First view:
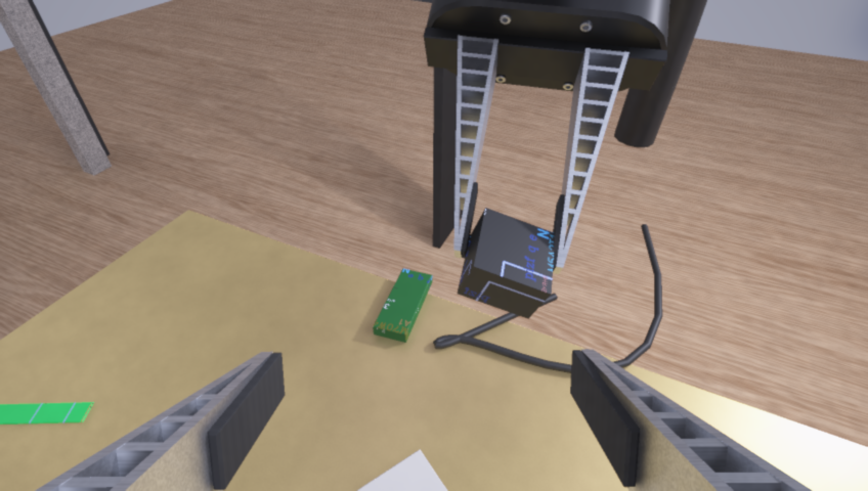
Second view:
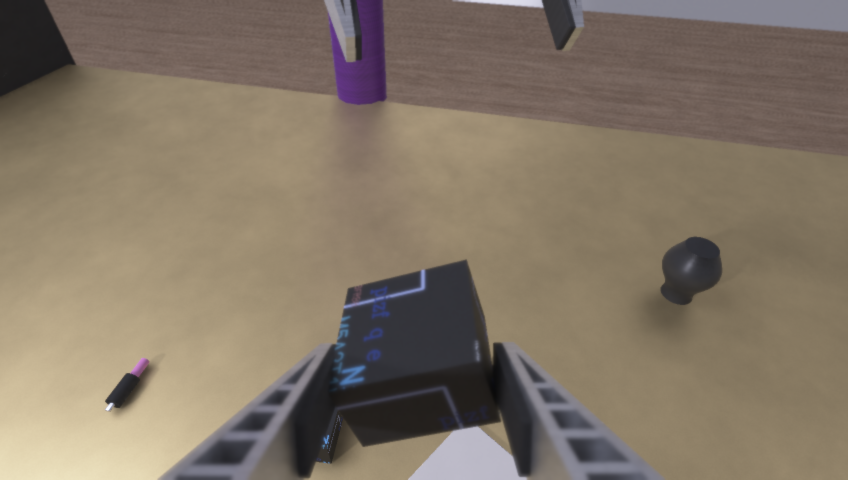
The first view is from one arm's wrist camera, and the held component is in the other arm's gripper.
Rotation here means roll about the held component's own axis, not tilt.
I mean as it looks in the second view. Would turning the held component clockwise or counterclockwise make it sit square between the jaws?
Clockwise
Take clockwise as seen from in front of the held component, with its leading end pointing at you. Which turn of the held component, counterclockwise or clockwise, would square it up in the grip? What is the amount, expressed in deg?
16° counterclockwise
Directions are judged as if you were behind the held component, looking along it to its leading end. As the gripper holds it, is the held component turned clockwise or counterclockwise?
Counterclockwise
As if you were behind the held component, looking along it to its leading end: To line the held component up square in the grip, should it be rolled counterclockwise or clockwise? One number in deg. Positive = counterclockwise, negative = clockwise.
-16
